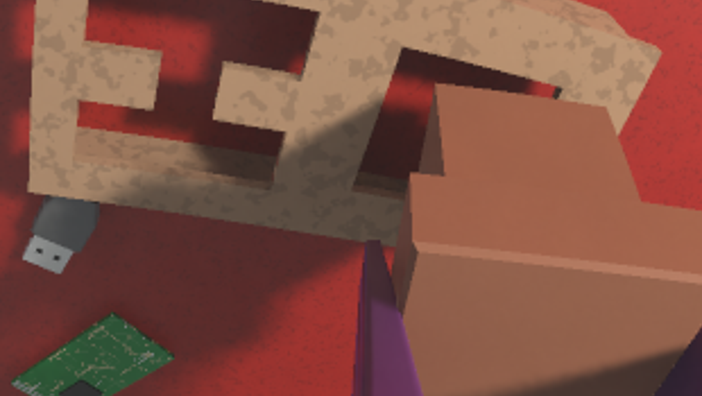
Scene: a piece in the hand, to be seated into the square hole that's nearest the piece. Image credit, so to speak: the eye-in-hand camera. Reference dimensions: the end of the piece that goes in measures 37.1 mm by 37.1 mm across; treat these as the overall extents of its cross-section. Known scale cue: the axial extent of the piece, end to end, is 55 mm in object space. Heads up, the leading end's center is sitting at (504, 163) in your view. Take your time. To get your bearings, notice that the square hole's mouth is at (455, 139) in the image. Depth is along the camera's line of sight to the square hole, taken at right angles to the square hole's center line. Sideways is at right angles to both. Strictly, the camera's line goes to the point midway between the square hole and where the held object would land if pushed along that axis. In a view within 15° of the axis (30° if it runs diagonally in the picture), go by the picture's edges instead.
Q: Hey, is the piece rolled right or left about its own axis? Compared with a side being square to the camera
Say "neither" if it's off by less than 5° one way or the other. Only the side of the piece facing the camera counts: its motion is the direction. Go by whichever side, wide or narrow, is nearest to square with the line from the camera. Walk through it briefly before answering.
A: Across its leading end, its midline runs from (421, 154) to (582, 174)
Square to the camera, that would run from (422, 178) to (585, 149)
So it's rolled about 21° right
Answer: Right

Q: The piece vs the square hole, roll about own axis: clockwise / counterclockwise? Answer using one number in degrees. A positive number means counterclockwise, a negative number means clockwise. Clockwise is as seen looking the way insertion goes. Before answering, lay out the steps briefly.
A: Across its leading end, its midline runs from (421, 154) to (582, 174)
Matched to the square hole, that would run from (426, 141) to (576, 186)
So it's rolled about 11° counterclockwise
Answer: +11

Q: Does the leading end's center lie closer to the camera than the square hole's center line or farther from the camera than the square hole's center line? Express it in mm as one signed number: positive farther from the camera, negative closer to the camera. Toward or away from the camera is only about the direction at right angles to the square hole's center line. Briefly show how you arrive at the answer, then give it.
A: Leading end at (504, 163), square hole at (455, 139)
Gap along the axis ≈ 5.6 mm
Pushed straight in, it lands at (497, 149)
Its miss has a component of 24.9 px farther from the camera
Scale that way ≈ 3.57 px/mm
Offset = 24.9 / 3.57 = 7.0 mm
Answer: +7.0
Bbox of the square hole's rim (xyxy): [350, 46, 563, 218]
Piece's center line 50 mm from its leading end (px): (532, 345)
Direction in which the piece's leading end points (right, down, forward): [0.13, -0.75, 0.65]
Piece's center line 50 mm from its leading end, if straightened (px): (573, 334)
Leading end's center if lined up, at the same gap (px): (461, 154)
